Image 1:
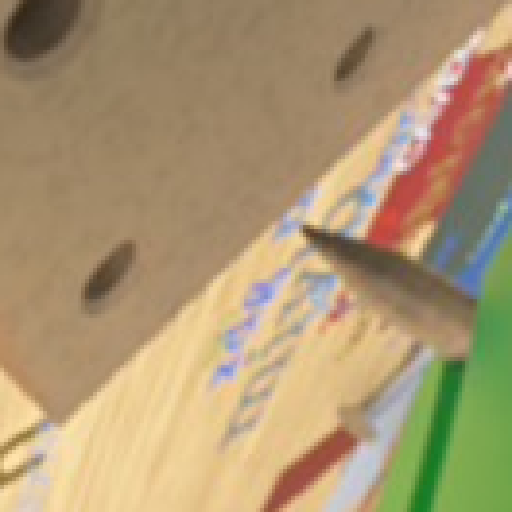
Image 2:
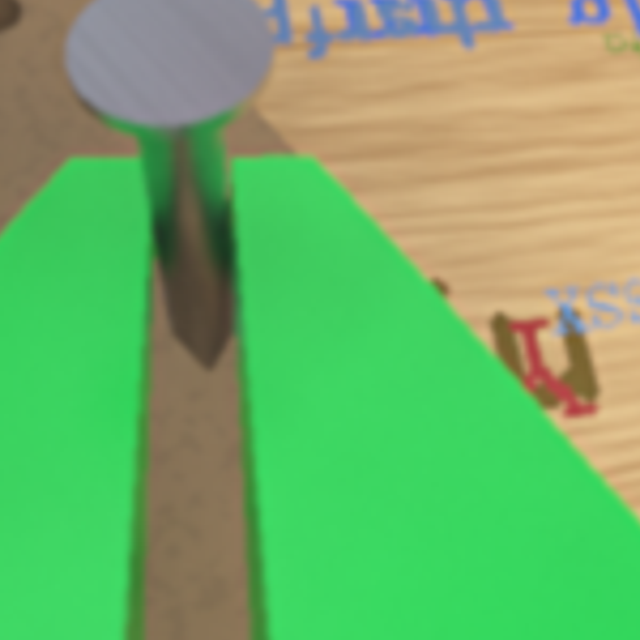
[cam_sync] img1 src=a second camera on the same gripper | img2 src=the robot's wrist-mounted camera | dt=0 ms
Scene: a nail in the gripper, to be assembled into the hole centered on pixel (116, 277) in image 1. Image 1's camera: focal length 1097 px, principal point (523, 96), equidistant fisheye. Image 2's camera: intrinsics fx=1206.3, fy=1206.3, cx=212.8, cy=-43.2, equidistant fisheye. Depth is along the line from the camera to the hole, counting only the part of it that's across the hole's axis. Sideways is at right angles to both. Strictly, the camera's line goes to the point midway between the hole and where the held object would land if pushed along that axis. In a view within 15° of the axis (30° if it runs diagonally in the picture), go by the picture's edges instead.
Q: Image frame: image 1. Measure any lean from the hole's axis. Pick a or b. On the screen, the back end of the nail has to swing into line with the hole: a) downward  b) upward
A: a
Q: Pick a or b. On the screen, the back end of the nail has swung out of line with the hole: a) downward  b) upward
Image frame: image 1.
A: b
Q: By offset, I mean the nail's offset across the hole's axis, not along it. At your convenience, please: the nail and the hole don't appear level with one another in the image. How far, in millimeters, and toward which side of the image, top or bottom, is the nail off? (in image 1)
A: Toward the top, 11.1 mm
